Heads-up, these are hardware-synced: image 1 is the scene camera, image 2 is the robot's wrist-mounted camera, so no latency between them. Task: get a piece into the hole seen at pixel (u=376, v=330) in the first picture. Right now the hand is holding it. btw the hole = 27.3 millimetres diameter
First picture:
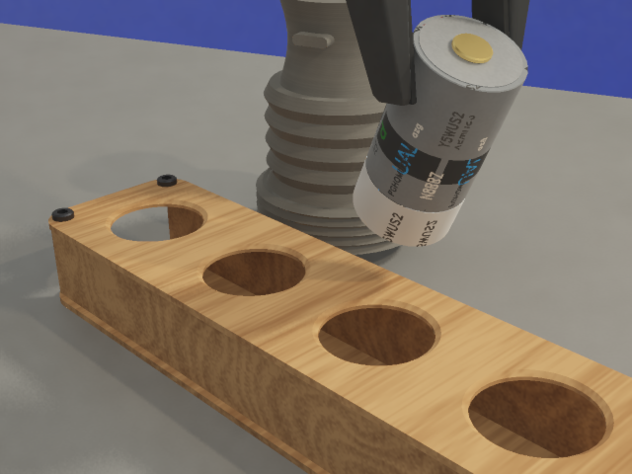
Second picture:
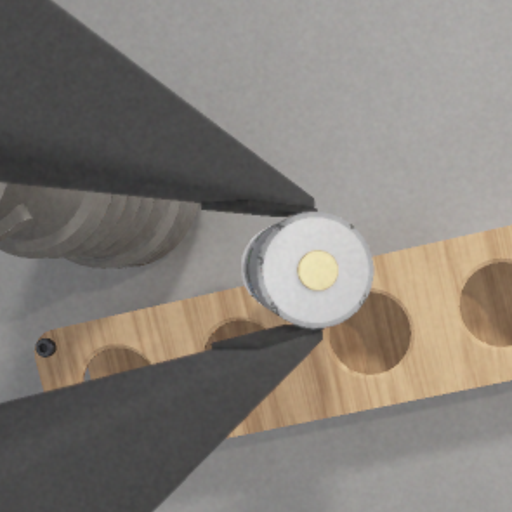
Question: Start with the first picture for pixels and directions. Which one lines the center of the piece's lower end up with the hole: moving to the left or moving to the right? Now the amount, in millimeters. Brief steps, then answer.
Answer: Leading end at (402, 208), hole at (376, 330)
Gap along the axis ≈ 18.0 mm
Pushed straight in, it lands at (400, 271)
Its miss has a component of 22.3 px to the right
Scale that way ≈ 4.07 px/mm
Offset = 22.3 / 4.07 = 5.5 mm
Answer: 5.5 mm left

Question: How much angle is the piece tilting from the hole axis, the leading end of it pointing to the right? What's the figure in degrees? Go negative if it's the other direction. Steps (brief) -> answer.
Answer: Leading end at (402, 208)
50 mm back along its center line: (471, 50)
If it were straight, that would be at (407, 8)
The difference has a component of 61.6 px to the right
At about 4.55 px/mm, that's 61.6 / 4.55 = 13.5 mm
Its back end leans asin(13.5 / 50) = 16° that way, so its leading end points to the left
Answer: -16

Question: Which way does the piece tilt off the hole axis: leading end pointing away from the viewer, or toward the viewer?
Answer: Away

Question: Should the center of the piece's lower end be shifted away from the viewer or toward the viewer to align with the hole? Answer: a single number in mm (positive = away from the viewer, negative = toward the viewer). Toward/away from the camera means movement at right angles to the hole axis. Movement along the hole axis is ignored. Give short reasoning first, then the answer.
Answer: The first picture: leading end at (402, 208), hole at (376, 330)
The second picture: leading end at (286, 268), hole at (368, 333)
Let g be the gap along the axis, d the offset away from the first picture's camera, and s the offset to the right in the first picture
s ≈ 5.5 mm
In the first picture it looks 30.8 mm out along the axis: 0.85 g + 0.52 d - 0.01 s = 30.8
In the second picture it looks -29.8 mm across the axis (down is positive): -0.94 d - 0.35 s = -29.8
Solving: g = 18.2 mm, d = 29.7 mm
Answer: -29.7
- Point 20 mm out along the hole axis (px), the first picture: (377, 253)
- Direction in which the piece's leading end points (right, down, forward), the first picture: [-0.23, 0.65, 0.72]
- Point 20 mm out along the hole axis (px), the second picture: (355, 342)
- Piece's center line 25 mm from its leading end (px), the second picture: (299, 269)
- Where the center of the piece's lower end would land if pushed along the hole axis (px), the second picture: (304, 266)
